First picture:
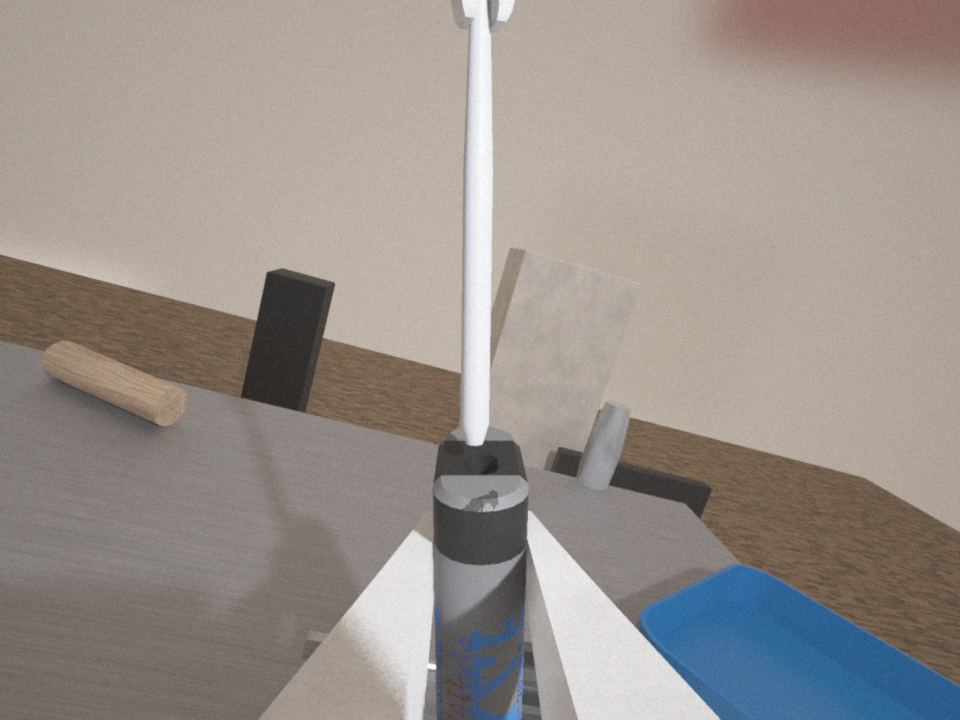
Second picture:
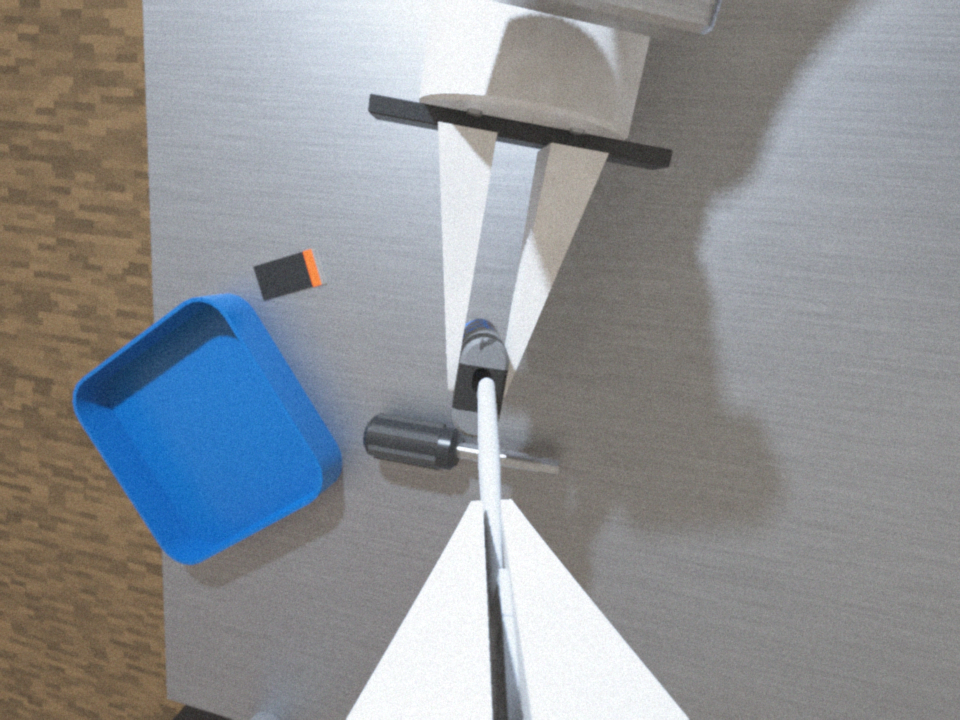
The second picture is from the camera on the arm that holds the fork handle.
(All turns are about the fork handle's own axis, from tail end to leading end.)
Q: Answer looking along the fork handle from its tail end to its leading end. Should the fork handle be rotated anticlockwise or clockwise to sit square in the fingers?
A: Anticlockwise
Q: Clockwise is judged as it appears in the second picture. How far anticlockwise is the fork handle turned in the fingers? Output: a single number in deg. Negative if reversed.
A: -11
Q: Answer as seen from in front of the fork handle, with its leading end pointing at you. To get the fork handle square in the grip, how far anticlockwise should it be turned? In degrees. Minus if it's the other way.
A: -11
